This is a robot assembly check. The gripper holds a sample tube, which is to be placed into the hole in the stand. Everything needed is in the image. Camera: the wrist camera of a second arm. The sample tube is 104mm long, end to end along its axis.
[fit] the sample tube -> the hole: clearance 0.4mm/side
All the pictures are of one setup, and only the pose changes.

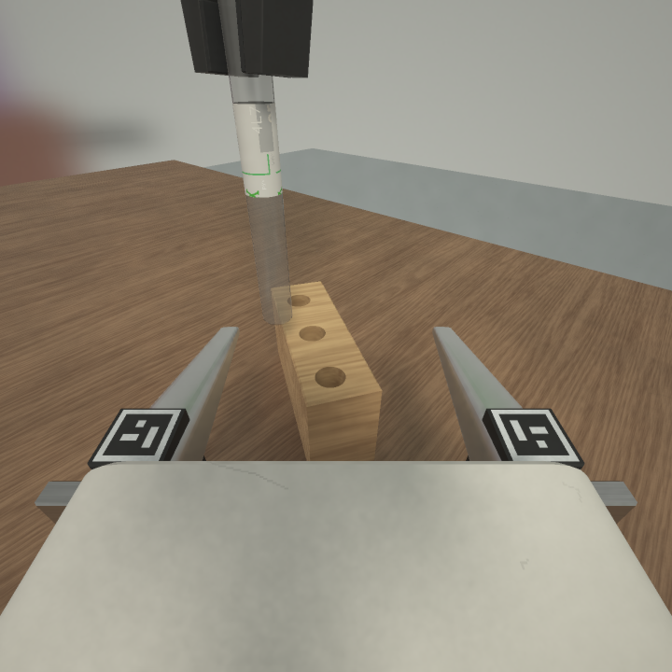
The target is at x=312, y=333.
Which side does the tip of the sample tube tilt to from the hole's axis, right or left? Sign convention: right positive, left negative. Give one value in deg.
0
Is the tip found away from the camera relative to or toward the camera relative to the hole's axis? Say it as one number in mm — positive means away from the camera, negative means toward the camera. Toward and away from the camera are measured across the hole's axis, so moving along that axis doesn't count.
-14.9
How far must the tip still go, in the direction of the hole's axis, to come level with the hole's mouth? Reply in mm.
20.6 mm

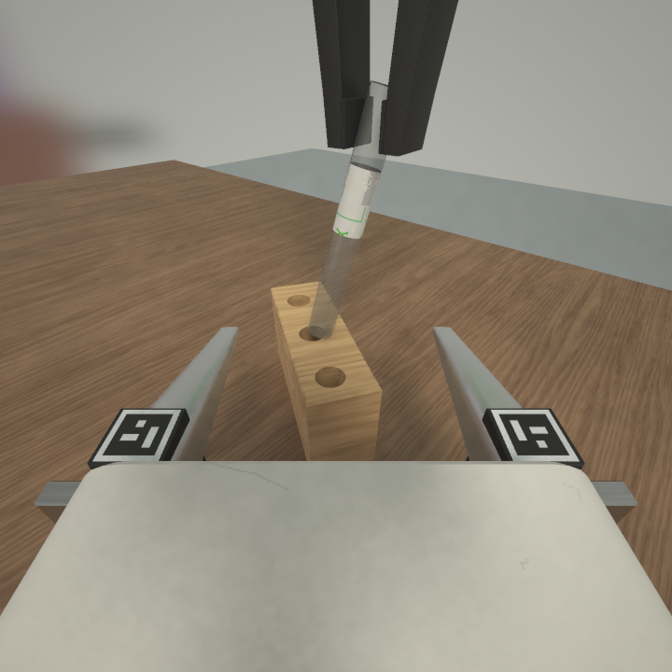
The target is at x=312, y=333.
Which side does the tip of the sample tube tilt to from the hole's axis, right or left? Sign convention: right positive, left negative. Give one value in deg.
-14
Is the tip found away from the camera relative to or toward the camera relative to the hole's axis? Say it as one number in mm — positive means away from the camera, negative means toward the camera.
-1.3
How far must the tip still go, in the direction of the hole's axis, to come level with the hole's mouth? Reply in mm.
1.6 mm

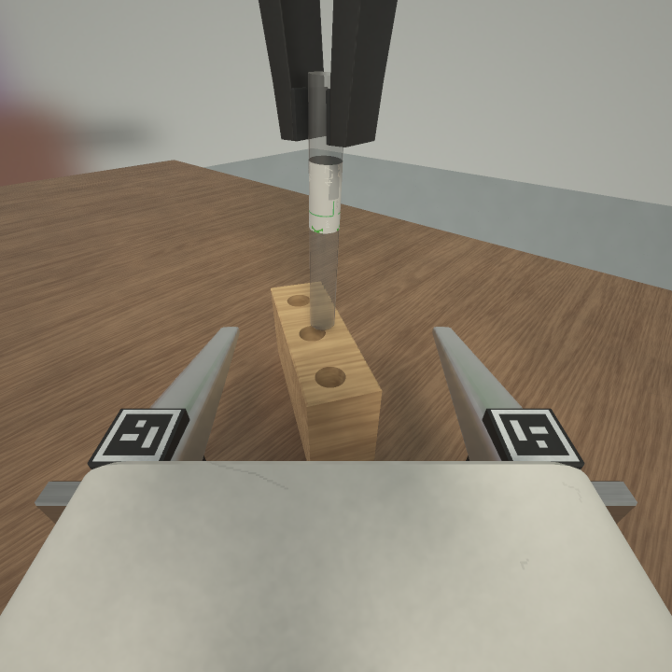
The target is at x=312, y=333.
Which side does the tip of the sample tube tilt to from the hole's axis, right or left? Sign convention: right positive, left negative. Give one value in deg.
-2
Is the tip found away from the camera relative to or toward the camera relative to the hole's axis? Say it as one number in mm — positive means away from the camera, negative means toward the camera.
5.3
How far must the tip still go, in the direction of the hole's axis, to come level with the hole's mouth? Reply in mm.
2.1 mm

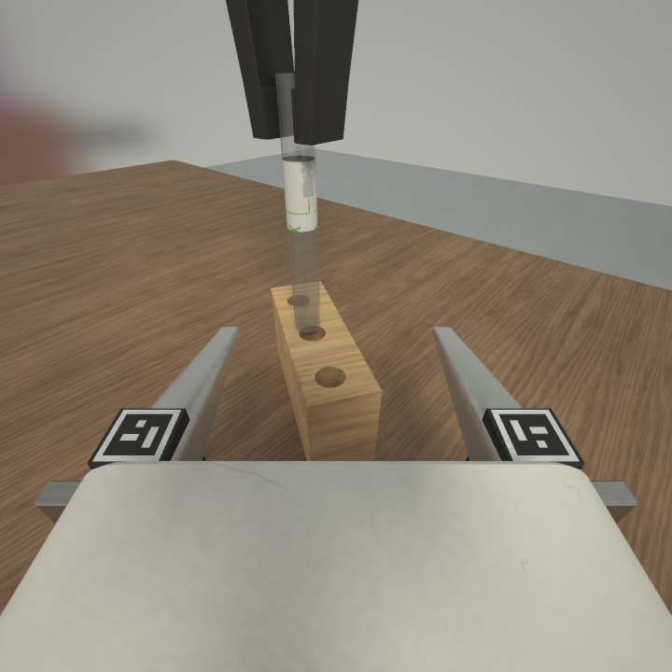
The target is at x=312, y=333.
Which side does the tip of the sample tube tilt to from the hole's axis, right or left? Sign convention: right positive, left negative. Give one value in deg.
0
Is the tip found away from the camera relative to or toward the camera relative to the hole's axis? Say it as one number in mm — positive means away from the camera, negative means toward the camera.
3.3
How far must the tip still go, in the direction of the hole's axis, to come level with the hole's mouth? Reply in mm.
1.7 mm

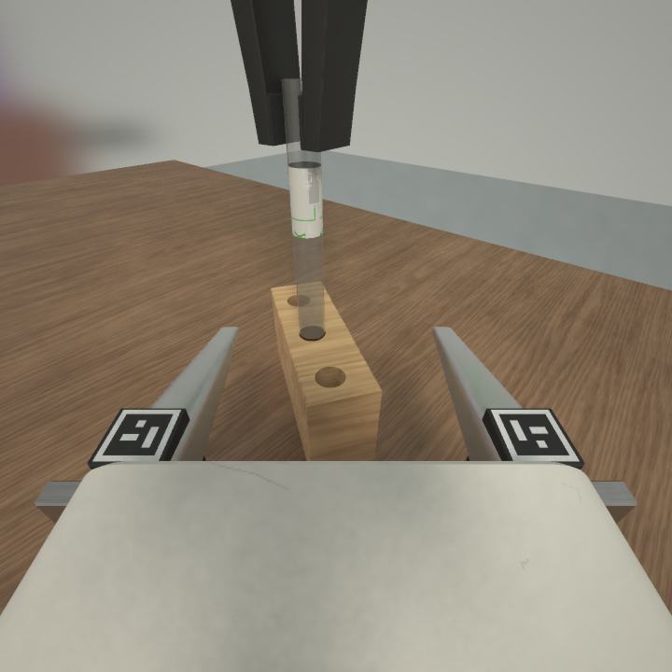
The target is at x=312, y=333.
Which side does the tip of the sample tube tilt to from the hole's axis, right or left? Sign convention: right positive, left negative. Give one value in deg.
0
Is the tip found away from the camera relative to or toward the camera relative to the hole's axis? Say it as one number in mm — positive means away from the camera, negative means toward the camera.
0.0
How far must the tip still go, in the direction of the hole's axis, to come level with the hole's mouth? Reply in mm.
0.1 mm

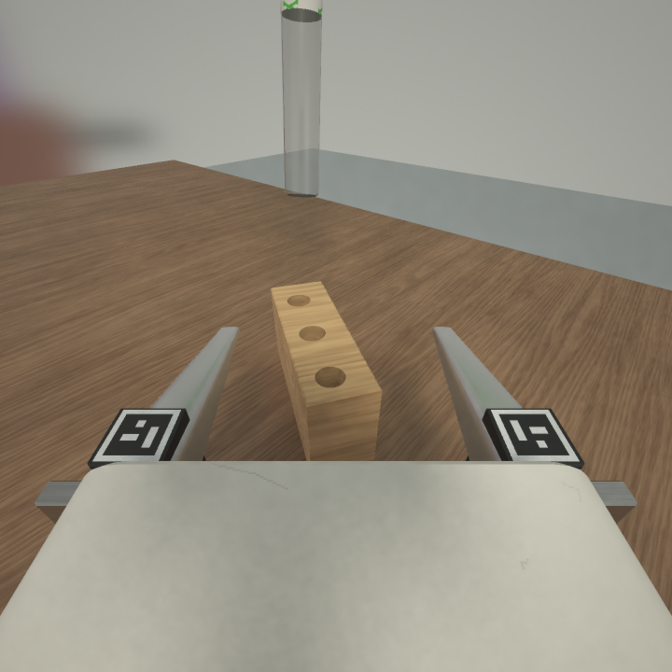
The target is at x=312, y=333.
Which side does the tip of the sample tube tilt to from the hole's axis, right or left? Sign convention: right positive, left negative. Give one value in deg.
-3
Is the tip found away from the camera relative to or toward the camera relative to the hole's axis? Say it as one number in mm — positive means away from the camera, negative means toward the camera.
-5.8
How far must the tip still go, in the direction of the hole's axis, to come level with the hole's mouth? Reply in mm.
68.8 mm

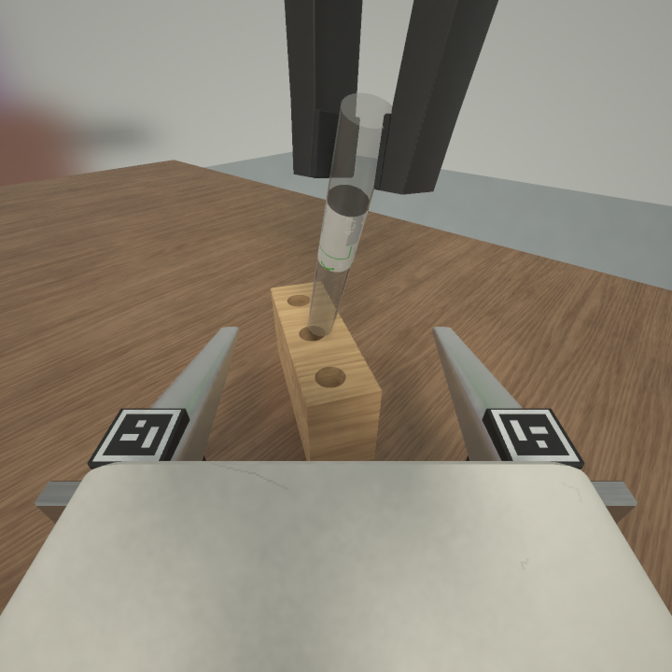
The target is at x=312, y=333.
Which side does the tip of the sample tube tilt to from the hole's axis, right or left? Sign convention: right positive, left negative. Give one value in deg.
-6
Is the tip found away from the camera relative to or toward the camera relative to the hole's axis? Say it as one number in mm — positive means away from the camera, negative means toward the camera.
-4.2
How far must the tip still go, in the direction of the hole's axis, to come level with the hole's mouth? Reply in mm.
7.5 mm
